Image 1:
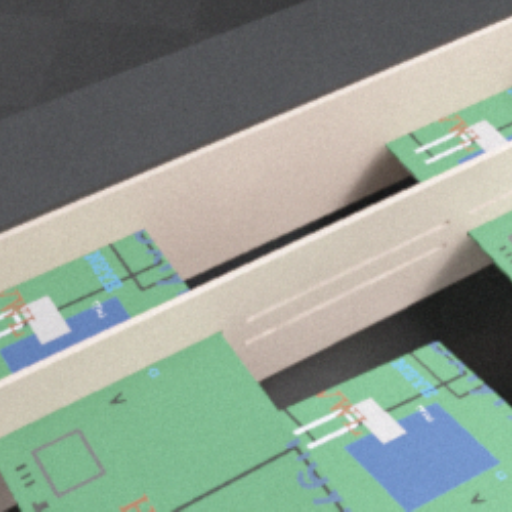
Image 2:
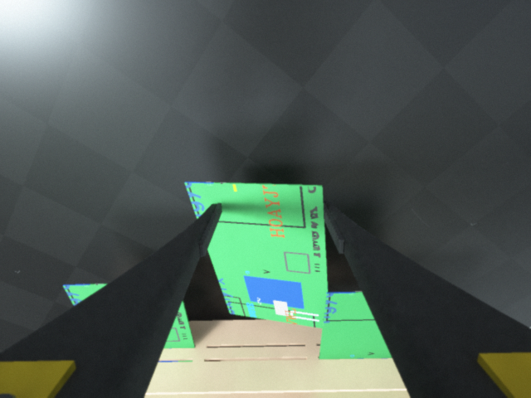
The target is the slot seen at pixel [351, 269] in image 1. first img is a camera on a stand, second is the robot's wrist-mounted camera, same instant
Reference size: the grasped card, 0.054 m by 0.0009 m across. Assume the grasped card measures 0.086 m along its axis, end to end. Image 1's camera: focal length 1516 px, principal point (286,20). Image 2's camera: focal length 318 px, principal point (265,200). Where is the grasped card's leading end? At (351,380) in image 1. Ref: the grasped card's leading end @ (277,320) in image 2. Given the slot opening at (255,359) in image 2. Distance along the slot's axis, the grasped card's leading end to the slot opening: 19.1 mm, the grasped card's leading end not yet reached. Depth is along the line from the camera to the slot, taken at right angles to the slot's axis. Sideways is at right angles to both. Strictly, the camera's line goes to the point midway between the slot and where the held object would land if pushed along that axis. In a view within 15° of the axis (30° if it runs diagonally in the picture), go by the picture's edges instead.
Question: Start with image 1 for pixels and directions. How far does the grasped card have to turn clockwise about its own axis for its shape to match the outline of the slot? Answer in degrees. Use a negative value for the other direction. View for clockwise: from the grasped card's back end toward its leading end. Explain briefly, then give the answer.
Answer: Across its leading end, its midline runs from (261,420) to (432,344)
Matched to the slot, that would run from (258,443) to (437,321)
So it's rolled about 16° clockwise
So: -16

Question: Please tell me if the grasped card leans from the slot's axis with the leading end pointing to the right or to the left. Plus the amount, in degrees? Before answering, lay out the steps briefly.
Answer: Leading end at (351,380)
30 mm back along its center line: (447,473)
If it were straight, that would be at (433,484)
The difference has a component of 17.5 px to the right
At about 4.93 px/mm, that's 17.5 / 4.93 = 3.5 mm
Its back end leans asin(3.5 / 30) = 7° that way, so its leading end points to the left
So: left, 7 degrees

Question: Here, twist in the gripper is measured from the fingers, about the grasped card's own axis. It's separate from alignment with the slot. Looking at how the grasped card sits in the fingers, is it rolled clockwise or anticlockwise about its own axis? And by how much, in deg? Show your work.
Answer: Across its leading end, its midline runs from (261,420) to (432,344)
Square in the fingers, that would run from (258,442) to (437,322)
So it's rolled about 16° clockwise
So: clockwise, 16 degrees

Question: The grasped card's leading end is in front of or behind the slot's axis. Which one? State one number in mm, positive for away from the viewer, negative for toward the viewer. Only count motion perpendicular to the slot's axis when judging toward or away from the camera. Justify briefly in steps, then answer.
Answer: Image 1: leading end at (351,380), slot at (351,269)
Image 2: leading end at (277,320), slot at (255,359)
Let g be the gap along the axis, d the offset away from image 1's camera, and s the offset to the right in image 1
s ≈ -15.3 mm
In image 1 it looks 17.9 mm out along the axis: 0.86 g + 0.51 d + 0.01 s = 17.9
In image 2 it looks 16.7 mm out along the axis: 0.5 g + 0.81 d - 0.29 s = 16.7
Solving: g = 19.0 mm, d = 3.4 mm
So: 3.4
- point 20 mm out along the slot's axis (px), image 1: (403,331)
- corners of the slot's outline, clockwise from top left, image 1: (248,316), (447,220), (446,225), (248,321)
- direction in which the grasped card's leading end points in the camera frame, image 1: [-0.63, -0.49, 0.60]
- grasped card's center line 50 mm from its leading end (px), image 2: (263,252)
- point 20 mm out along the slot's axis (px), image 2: (253,336)
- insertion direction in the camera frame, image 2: [0.03, 0.83, 0.55]
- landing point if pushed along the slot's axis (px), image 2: (277,342)
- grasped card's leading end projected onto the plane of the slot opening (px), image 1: (303,319)

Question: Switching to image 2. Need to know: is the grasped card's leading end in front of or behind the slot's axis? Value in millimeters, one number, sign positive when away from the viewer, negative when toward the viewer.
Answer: 9.1

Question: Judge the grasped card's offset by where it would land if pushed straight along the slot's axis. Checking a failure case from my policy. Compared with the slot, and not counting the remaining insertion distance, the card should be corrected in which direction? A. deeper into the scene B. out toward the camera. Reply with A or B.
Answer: B

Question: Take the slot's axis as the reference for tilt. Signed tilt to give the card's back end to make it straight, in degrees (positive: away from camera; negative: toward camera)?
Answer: +2°

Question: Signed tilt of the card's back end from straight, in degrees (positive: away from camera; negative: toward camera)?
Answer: -2°
